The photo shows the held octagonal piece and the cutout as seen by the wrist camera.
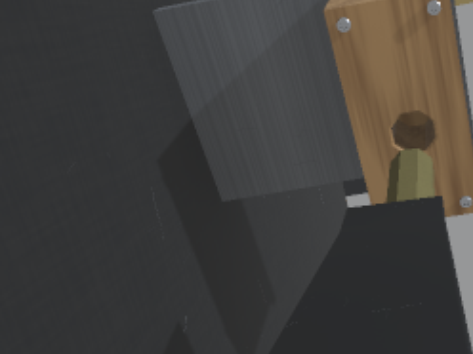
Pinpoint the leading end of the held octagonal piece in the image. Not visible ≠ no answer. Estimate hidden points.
(412, 167)
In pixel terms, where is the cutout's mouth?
(413, 133)
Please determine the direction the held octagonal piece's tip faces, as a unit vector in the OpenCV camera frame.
[0.02, -0.52, 0.85]
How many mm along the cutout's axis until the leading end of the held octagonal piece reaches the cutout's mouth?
31.7 mm
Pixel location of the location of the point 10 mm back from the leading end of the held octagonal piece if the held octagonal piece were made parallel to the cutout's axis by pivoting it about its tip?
(412, 181)
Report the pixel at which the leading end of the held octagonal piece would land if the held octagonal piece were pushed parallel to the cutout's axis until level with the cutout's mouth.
(412, 129)
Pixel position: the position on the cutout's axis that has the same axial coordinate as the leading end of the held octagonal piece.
(413, 171)
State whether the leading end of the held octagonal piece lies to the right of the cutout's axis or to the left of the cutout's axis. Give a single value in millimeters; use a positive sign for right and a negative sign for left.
-0.4
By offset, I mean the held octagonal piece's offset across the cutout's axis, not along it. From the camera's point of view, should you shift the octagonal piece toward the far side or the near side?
The far side
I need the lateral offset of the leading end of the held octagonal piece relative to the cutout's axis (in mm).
1.5 mm
